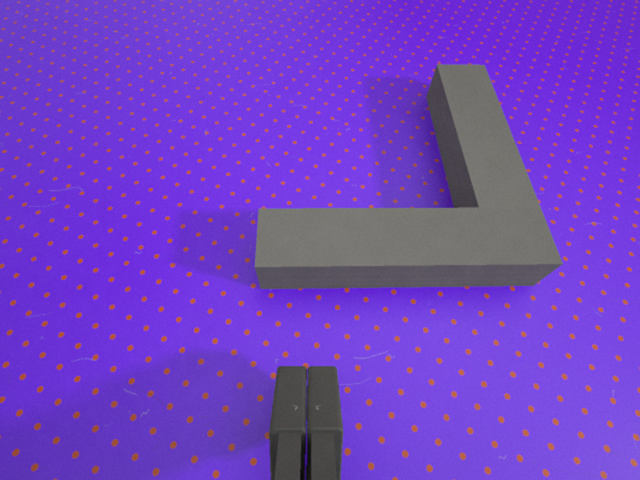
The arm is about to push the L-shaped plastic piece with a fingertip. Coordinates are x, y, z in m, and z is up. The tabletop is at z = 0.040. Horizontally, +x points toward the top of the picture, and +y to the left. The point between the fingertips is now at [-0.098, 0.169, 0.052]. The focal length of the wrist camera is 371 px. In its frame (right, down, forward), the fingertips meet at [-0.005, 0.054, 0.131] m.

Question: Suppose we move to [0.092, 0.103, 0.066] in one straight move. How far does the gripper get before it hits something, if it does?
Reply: About 0.040 m

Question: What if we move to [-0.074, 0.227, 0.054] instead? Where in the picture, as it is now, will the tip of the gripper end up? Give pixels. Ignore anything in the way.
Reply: [156, 322]

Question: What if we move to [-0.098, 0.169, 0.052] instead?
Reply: [308, 393]
